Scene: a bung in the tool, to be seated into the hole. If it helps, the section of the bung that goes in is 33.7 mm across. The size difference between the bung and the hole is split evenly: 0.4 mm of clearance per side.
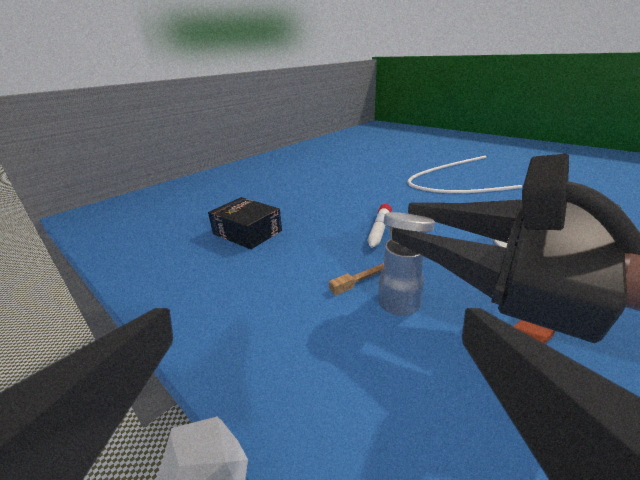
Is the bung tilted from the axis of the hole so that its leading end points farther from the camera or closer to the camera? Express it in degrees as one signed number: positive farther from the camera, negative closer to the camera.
-18
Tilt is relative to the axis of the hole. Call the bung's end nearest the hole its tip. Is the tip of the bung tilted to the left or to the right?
The tip is tilted to the left.
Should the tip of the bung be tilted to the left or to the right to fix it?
The tip should be tilted to the right.
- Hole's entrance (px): (404, 246)
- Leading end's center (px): (405, 242)
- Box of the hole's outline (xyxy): [387, 237, 423, 255]
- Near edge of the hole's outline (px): (404, 255)
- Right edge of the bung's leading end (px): (418, 244)
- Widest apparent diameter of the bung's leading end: 27 px
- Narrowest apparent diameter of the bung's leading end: 6 px
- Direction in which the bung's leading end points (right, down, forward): [-0.11, 0.96, 0.24]
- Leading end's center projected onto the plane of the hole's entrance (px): (404, 246)
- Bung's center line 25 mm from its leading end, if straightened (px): (407, 219)
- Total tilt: 18°
